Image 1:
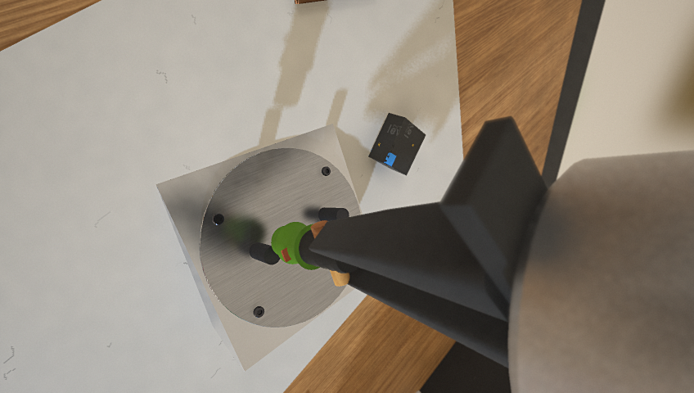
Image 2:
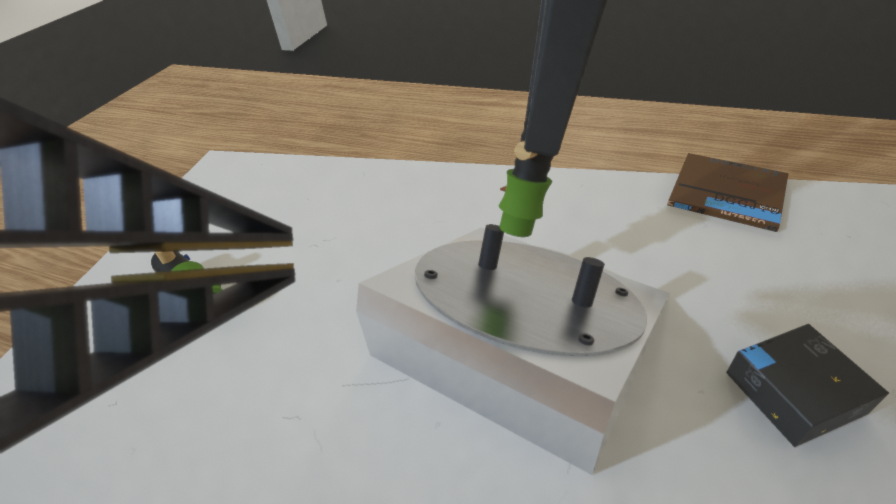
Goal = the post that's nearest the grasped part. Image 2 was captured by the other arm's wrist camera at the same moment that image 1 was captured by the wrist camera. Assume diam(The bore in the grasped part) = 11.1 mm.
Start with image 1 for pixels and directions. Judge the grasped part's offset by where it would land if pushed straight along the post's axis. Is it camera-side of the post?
No.
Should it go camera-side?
Yes.
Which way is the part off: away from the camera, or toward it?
away
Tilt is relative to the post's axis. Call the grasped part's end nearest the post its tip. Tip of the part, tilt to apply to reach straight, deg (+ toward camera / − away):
-3°
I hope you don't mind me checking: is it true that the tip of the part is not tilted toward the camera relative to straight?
No
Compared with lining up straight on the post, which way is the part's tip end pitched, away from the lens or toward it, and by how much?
Toward the lens, 3°
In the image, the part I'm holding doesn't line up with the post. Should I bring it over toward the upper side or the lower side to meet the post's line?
lower
